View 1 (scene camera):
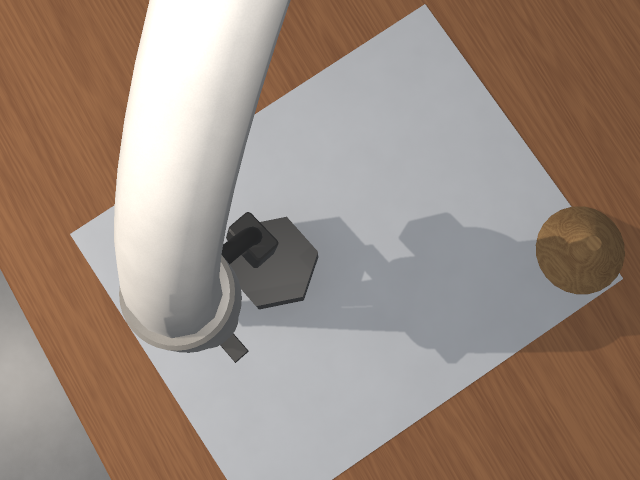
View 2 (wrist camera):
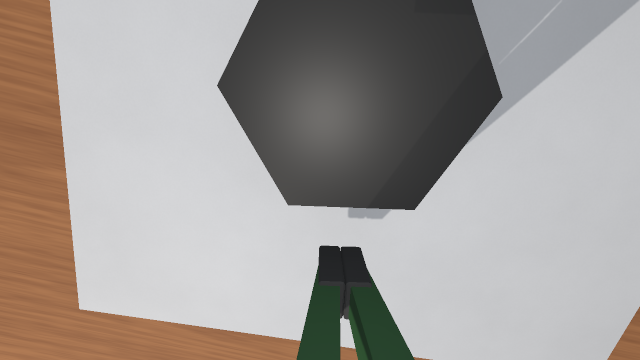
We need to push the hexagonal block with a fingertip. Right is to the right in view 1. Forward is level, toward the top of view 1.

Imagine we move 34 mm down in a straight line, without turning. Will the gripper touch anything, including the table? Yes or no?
Yes
